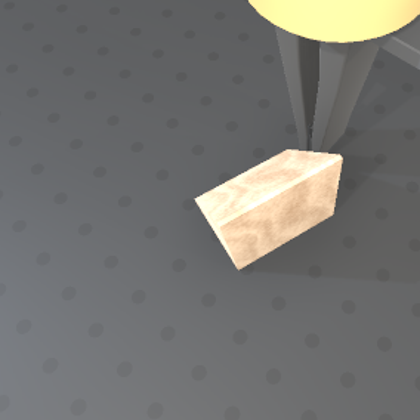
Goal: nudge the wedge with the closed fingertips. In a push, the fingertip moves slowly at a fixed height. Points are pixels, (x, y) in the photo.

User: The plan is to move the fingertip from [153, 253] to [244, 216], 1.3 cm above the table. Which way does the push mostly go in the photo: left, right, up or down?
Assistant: right

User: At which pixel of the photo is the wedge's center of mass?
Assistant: [268, 201]

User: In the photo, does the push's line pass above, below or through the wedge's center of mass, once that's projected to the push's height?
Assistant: Through it

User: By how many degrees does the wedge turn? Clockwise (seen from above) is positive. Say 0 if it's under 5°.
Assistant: 0
